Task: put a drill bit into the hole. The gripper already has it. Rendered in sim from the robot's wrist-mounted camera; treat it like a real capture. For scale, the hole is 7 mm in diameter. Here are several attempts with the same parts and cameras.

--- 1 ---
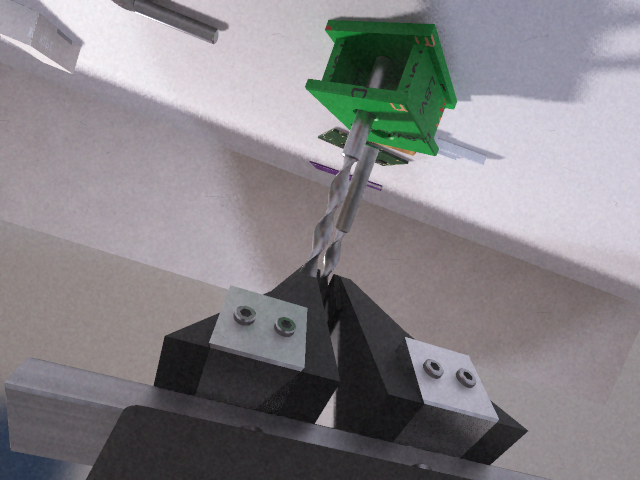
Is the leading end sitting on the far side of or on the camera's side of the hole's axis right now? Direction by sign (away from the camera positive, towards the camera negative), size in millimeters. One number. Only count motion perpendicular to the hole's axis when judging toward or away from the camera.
0

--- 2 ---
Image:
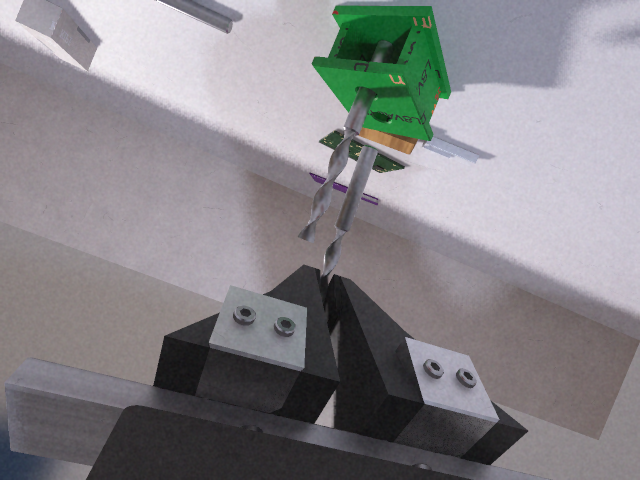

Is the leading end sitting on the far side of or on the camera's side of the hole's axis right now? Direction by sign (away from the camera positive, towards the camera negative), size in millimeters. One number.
-4

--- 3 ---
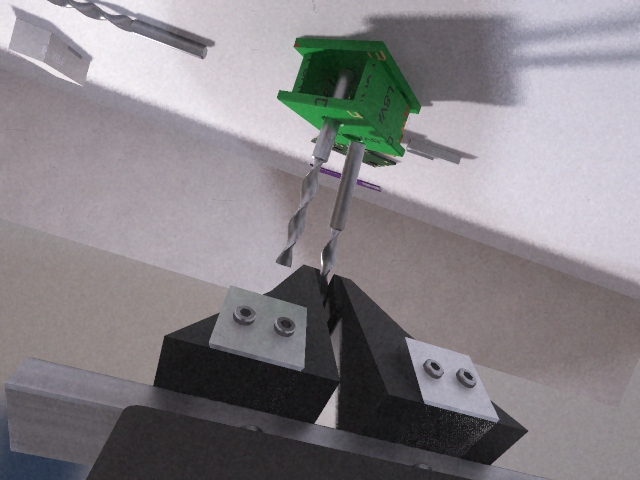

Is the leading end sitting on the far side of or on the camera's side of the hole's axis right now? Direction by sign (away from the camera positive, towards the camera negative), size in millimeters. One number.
-12

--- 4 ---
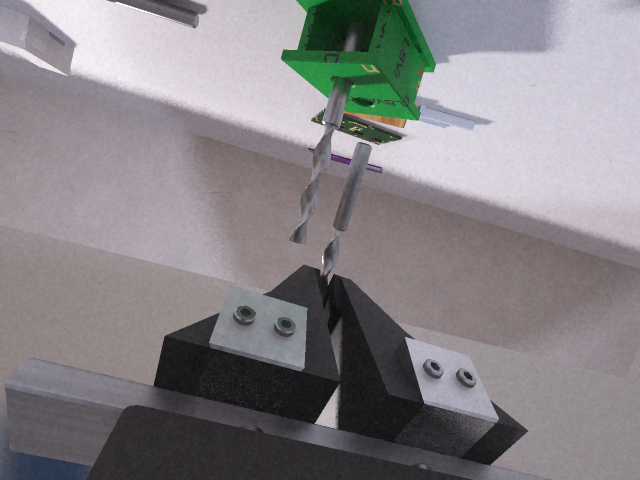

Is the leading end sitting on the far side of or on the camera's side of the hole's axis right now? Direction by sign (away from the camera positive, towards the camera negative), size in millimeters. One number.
-2
